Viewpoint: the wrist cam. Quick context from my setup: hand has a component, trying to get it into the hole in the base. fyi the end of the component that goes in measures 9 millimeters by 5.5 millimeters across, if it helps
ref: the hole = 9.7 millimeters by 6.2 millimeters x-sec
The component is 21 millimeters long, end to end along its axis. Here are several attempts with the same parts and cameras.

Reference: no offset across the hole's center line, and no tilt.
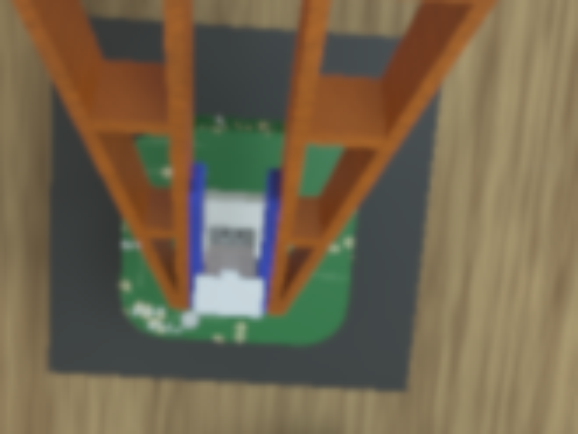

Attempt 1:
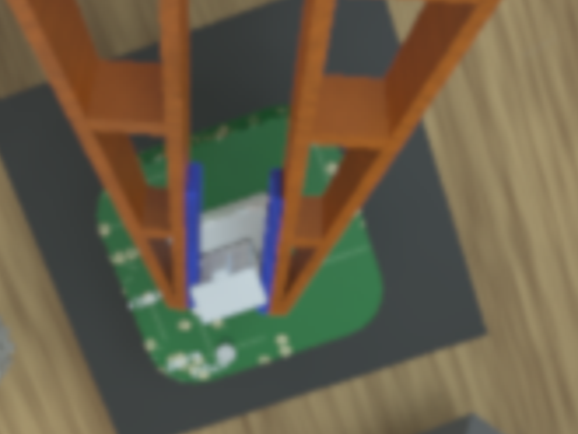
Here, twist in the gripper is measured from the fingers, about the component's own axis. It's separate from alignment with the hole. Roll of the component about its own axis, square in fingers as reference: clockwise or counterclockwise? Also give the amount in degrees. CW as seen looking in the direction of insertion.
Counterclockwise, 23°

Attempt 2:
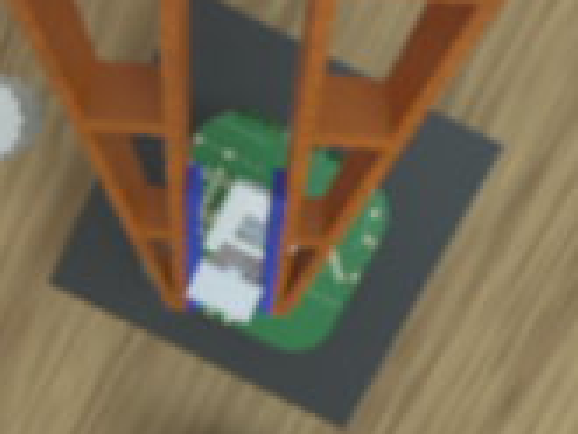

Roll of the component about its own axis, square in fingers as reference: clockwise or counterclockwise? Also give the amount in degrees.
Clockwise, 21°

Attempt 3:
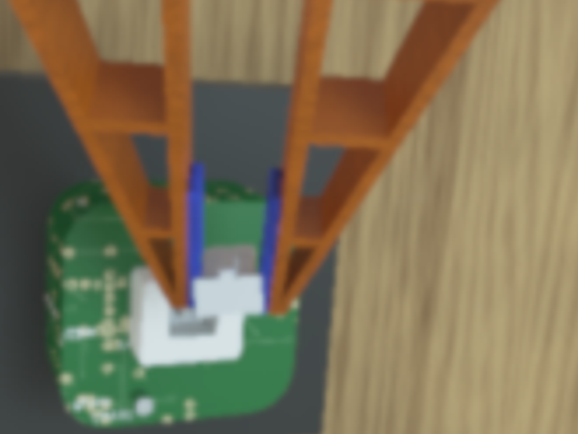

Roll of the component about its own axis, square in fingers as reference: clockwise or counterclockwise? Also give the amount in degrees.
Counterclockwise, 8°
